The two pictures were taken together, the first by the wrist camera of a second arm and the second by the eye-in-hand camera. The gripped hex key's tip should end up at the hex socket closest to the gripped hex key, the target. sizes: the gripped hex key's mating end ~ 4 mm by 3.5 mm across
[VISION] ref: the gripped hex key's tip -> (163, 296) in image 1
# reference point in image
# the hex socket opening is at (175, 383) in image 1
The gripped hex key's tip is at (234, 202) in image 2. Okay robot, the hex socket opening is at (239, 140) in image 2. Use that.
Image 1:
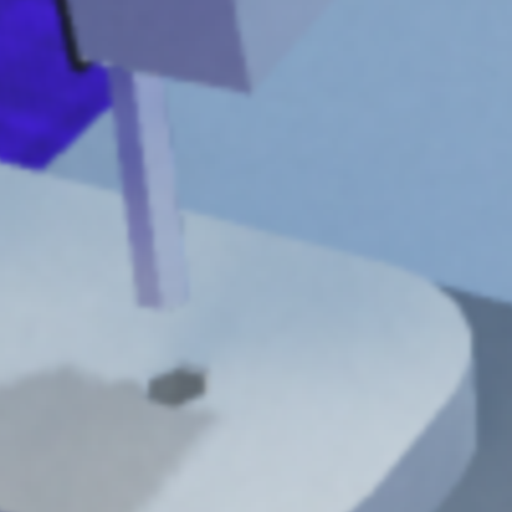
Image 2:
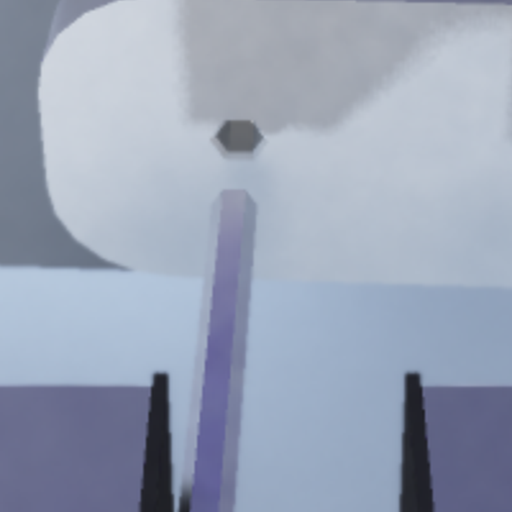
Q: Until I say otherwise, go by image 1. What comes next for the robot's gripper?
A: It's lined up and straight, so push it straight in.

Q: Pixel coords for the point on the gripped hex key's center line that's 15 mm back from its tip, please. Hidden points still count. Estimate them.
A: (140, 112)

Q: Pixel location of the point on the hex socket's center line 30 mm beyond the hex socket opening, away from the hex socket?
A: (127, 14)

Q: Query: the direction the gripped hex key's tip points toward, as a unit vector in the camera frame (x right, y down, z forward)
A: [0.05, 0.81, 0.58]

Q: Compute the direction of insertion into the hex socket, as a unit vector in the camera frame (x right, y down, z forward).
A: [0.06, 0.81, 0.58]

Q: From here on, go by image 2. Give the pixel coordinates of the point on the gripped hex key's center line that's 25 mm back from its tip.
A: (210, 468)

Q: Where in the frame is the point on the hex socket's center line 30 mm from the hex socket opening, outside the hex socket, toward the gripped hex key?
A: (212, 438)

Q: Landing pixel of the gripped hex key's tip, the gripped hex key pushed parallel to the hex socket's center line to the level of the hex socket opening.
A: (240, 140)

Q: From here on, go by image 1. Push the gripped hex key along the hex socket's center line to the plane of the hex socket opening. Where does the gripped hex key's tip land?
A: (174, 382)
